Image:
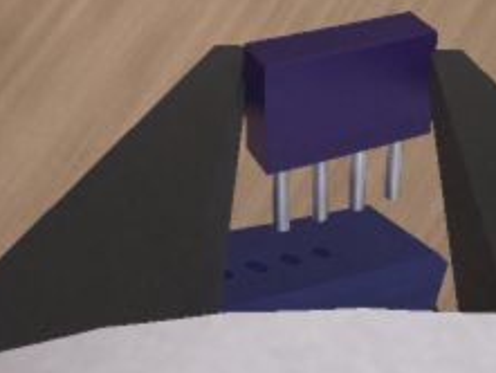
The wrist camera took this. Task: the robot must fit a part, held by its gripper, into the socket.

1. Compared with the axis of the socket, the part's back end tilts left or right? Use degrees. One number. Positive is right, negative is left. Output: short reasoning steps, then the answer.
Leading end at (338, 211)
20 mm back along its center line: (341, 70)
If it were straight, that would be at (374, 63)
The difference has a component of 30.9 px left
At about 8.71 px/mm, that's 30.9 / 8.71 = 3.5 mm
Its back end leans asin(3.5 / 20) = 10° that way, so its leading end points right
So: -10
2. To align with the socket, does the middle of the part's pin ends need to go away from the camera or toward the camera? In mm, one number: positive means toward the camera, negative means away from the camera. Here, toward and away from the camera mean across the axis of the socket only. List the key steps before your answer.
Leading end at (338, 211), socket at (273, 261)
Gap along the axis ≈ 7.8 mm
Pushed straight in, it lands at (325, 263)
Its miss has a component of 9.7 px away from the camera
Scale that way ≈ 3.98 px/mm
Offset = 9.7 / 3.98 = 2.4 mm
So: 2.4
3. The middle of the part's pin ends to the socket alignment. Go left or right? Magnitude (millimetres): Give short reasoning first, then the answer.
Leading end at (338, 211), socket at (273, 261)
Gap along the axis ≈ 7.8 mm
Pushed straight in, it lands at (325, 263)
Its miss has a component of 50.5 px right
Scale that way ≈ 8.03 px/mm
Offset = 50.5 / 8.03 = 6.3 mm
So: left, 6.3 mm
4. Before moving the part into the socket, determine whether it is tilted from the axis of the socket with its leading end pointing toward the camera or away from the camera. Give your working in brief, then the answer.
If it were straight, the part would be seen about 63° from end-on
It's seen about 53° from end-on
Its back end leans 63 - 53 = 10° toward the camera, so its leading end points away from the camera
So: away
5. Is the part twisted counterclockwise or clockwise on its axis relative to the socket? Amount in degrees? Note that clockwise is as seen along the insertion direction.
clockwise, 12°
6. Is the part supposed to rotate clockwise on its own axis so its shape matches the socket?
no
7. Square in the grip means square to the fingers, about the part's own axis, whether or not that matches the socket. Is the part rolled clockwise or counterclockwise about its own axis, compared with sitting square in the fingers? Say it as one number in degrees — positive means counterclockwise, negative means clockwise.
27
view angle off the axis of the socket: 59°
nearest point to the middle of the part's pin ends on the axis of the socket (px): (285, 208)
